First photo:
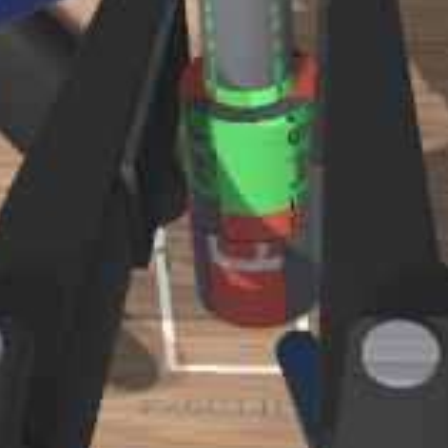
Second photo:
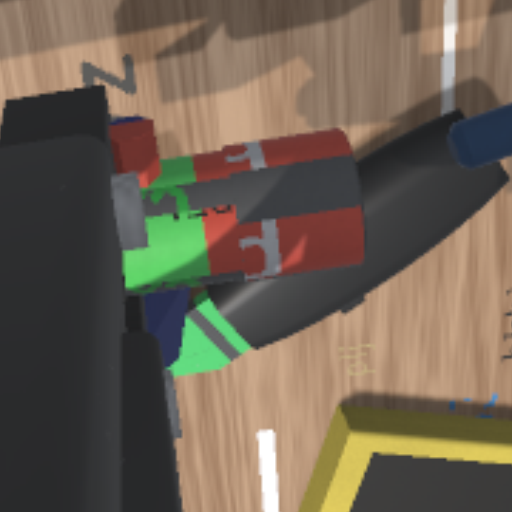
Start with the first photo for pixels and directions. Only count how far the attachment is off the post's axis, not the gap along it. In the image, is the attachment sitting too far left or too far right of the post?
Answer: Left
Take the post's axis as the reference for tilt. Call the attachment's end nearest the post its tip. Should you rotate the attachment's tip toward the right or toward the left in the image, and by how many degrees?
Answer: Toward the right, 11°
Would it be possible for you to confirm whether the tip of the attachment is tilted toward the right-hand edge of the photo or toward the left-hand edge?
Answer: It is tilted toward the left-hand edge.
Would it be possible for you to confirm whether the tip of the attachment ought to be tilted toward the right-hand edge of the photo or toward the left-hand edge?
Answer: It ought to be tilted toward the right-hand edge.
